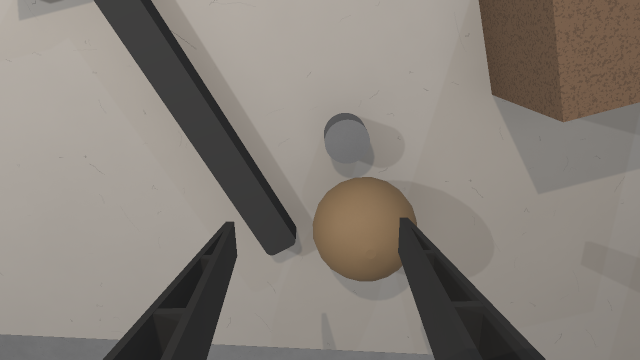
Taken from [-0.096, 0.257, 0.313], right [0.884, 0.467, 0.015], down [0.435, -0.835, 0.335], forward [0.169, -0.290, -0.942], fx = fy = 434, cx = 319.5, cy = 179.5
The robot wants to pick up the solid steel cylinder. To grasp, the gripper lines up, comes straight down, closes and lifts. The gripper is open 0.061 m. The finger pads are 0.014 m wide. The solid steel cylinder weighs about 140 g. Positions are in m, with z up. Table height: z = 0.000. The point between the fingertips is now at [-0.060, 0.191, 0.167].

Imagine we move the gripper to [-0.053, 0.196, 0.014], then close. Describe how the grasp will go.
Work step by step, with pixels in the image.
Open fingertips: [284, 137] and [371, 135]
Their height above the table: 0.014 m
Way in: clear.
The fingers overlap it by 0.010 m from their tips.
Width at the pads: 0.030 m
Once gripped, the pads press on it head-on.
Weight: about 140 g
Center of mass: [346, 137], 0.002 m horizontally from the middle of where it's gripped
The pads can hold that.
Answer: It's held firmly, and lifts cleanly.

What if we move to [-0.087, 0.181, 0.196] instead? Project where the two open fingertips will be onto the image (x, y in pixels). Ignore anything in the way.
[127, 273] and [325, 268]

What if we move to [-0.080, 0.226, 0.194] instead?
[207, 157] and [420, 152]

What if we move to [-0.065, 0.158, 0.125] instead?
[214, 249] and [339, 246]

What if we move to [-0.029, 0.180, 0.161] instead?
[296, 285] and [445, 281]

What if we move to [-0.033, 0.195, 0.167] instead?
[304, 260] and [463, 257]

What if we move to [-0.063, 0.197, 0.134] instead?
[248, 192] and [386, 189]

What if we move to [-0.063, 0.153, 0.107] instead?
[221, 241] and [336, 239]
